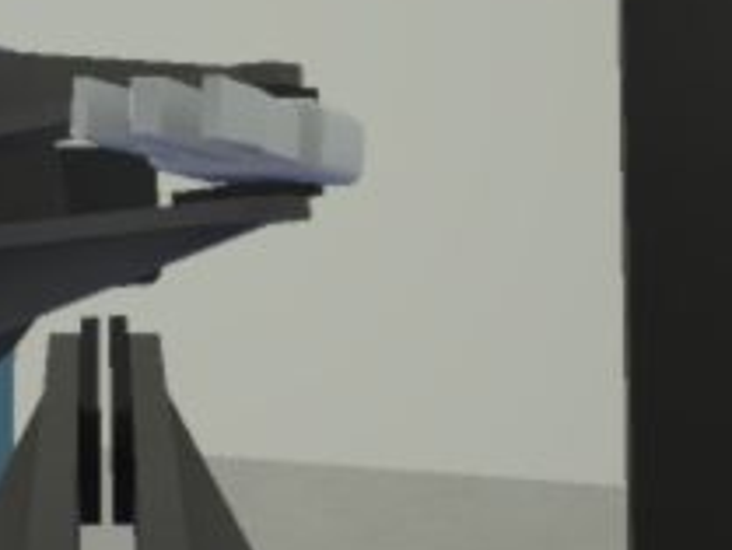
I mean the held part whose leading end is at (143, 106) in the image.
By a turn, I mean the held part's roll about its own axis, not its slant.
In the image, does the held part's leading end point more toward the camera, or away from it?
Toward

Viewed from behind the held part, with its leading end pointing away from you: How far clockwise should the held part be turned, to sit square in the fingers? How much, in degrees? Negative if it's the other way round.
5

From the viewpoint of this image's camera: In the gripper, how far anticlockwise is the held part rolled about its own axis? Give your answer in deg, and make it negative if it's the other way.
-5

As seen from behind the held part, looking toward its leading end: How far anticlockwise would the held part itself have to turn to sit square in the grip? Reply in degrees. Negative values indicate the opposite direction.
-5

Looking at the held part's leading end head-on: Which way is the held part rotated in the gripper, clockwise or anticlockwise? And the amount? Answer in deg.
Clockwise, 5 degrees
